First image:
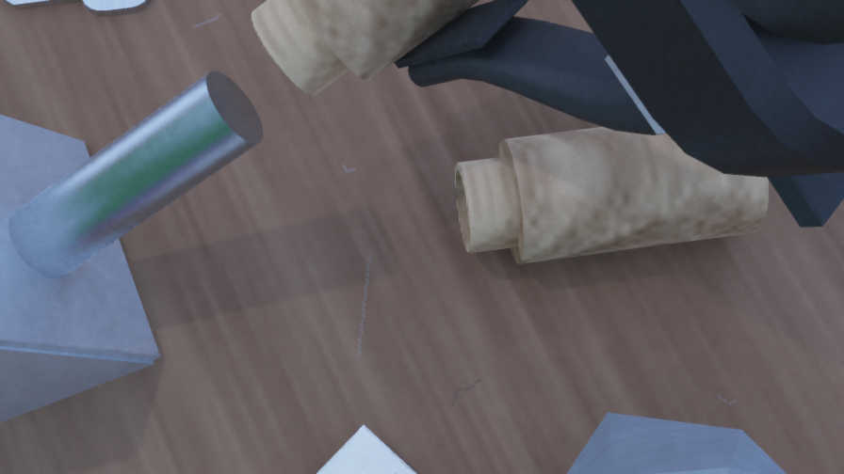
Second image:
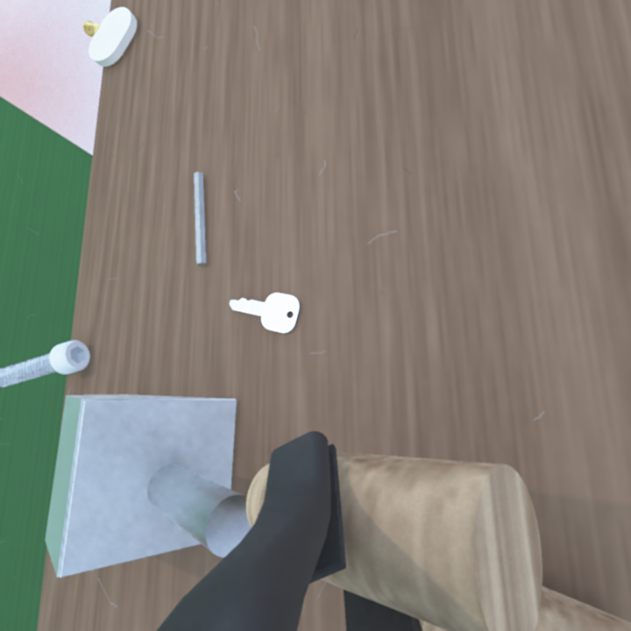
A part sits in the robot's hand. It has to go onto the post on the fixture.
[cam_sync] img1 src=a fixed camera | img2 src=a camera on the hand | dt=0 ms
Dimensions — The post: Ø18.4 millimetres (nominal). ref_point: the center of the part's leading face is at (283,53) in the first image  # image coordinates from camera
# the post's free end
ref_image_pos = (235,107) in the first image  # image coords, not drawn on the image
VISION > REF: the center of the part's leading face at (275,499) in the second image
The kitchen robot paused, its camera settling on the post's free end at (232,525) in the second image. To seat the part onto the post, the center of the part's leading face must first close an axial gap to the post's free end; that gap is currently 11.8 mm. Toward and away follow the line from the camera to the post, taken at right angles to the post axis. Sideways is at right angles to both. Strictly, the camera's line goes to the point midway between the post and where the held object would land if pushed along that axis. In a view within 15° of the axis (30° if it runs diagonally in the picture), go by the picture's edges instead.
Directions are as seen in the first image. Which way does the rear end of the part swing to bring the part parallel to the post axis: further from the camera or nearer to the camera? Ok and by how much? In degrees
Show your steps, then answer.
Leading end at (283,53)
10 mm back along its center line: (319,27)
If it were straight, that would be at (318,29)
The difference has a component of 1.5 px further from the camera
At about 1.38 px/mm, that's 1.5 / 1.38 = 1.1 mm
Its rear end leans asin(1.1 / 10) = 6° that way, so its leading end points nearer to the camera
=> Nearer, 6 deg
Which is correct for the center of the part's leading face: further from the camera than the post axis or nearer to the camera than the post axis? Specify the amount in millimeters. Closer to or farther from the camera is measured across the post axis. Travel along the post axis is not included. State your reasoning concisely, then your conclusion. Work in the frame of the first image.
The first image: leading end at (283,53), post at (235,107)
The second image: leading end at (275,499), post at (232,525)
Let g be the gap along the axis, d the offset away from the first image's camera, and s the offset downward in the first image
s ≈ -3.4 mm
In the first image it looks 15.5 mm out along the axis: 0.92 g + 0.39 d = 15.5
In the second image it looks -12.3 mm across the axis (down is positive): -0.91 d + 0.41 s = -12.3
Solving: g = 11.8 mm, d = 12.0 mm
=> Further, 12.0 mm
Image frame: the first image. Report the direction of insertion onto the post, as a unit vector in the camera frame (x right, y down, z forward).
[-0.81, 0.50, 0.32]
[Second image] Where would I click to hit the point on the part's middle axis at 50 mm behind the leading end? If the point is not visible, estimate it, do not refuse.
(410,529)
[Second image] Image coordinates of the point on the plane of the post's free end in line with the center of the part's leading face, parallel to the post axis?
(256,491)
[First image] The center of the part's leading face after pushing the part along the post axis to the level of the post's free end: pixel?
(243,82)
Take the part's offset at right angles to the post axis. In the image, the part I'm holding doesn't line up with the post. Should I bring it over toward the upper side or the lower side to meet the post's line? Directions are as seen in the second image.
lower
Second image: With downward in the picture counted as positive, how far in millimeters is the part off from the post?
-12.2 mm
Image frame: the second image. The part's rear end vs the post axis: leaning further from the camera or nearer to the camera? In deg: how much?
Further, 2 deg
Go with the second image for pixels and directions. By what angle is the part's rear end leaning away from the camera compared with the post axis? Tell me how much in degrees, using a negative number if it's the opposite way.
2
